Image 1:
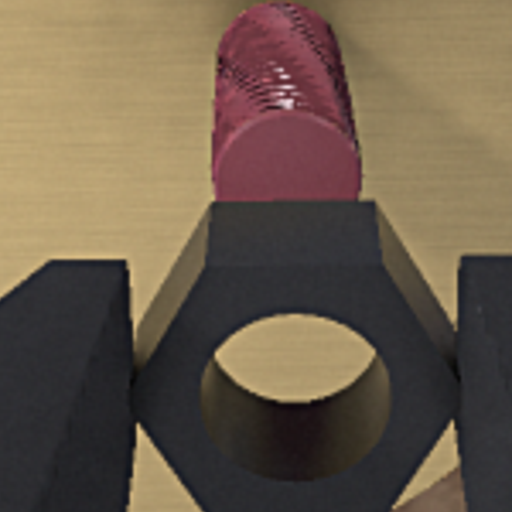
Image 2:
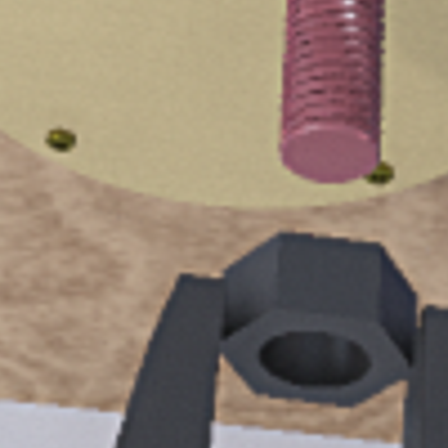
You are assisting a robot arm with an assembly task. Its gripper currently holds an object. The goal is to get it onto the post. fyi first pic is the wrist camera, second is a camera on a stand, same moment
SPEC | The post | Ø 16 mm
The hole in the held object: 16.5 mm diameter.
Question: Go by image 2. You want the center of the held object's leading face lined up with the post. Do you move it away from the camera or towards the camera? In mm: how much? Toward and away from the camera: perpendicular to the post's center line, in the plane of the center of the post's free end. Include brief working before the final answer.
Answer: Image 2: leading end at (320,281), post at (329,157)
Image 1: leading end at (294,324), post at (287,182)
Let g be the gap along the axis, d the offset away from image 2's camera, and s the offset to the right in image 2
s ≈ -0.7 mm
In image 2 it looks 18.7 mm out along the axis: 0.82 g + 0.58 d = 18.7
In image 1 it looks 13.3 mm out along the axis: 0.39 g + 0.92 d - 0.05 s = 13.3
Solving: g = 18.0 mm, d = 6.8 mm
Answer: towards, 6.8 mm
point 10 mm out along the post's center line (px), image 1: (290,222)
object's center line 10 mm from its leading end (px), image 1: (295,378)
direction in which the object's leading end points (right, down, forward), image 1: [-0.01, -0.36, 0.93]
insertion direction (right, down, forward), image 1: [-0.03, -0.36, 0.93]
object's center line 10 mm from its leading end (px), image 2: (315,338)
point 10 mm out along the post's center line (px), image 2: (327,211)
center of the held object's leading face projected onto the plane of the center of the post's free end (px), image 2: (324,181)
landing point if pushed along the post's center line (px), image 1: (288,241)
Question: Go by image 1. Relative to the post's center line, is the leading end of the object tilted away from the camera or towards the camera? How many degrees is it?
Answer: 0°
